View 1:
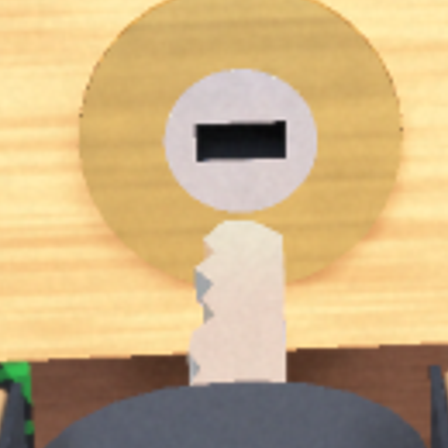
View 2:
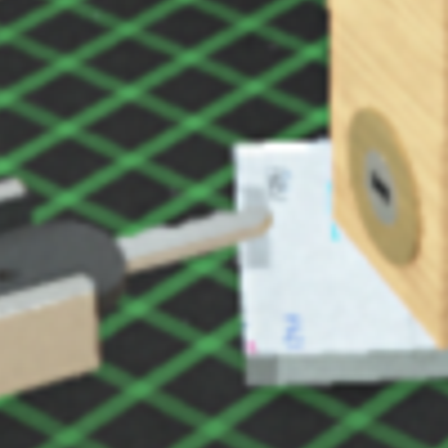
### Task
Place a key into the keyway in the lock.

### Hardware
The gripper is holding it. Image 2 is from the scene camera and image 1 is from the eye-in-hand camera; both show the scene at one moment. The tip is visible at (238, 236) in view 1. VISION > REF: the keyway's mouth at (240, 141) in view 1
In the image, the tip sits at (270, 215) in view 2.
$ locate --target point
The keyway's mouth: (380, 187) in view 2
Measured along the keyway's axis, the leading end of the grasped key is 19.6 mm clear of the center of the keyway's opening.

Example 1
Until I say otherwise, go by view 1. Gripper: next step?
It's lined up and straight, so guide it straight in.
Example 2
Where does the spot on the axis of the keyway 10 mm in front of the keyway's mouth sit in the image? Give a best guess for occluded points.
(239, 189)
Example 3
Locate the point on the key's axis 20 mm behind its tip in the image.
(234, 362)
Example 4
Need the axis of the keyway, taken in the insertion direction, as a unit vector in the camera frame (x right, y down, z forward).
[-0.03, -0.26, 0.97]
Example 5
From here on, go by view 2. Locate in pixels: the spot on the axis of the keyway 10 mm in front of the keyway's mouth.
(324, 202)
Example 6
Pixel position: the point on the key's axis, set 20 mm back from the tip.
(155, 245)
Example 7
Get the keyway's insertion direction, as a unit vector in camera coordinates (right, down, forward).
[0.88, -0.20, 0.44]
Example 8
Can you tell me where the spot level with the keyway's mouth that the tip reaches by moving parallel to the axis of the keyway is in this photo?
(380, 186)
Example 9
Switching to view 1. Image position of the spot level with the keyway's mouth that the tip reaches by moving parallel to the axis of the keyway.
(240, 137)
